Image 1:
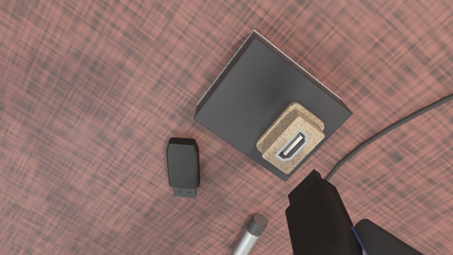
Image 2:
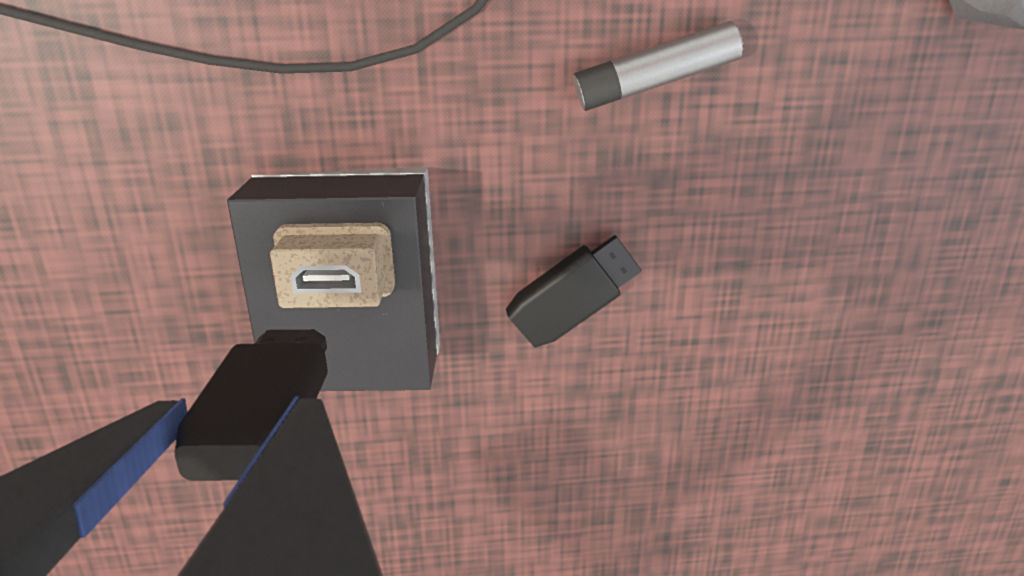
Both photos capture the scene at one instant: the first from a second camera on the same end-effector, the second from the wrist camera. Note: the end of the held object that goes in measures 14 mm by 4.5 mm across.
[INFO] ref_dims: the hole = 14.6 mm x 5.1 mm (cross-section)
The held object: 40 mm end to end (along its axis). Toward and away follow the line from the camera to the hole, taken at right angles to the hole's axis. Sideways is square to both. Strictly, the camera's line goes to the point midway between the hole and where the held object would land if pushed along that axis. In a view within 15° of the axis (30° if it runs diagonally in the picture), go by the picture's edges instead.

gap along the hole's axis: 29.4 mm
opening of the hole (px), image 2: (325, 279)
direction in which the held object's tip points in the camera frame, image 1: [0.03, -0.41, 0.91]
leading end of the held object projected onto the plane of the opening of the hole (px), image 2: (325, 279)
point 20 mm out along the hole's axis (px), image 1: (300, 170)
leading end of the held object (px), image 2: (292, 338)
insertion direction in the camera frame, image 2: [0.01, -0.43, 0.90]
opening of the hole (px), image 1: (293, 146)
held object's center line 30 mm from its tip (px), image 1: (324, 246)
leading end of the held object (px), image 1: (305, 185)
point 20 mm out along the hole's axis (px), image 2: (304, 317)
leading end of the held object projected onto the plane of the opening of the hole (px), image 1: (293, 147)
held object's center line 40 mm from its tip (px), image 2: (223, 462)

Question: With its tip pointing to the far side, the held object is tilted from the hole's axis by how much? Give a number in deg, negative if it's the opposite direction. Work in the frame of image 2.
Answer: -0.3
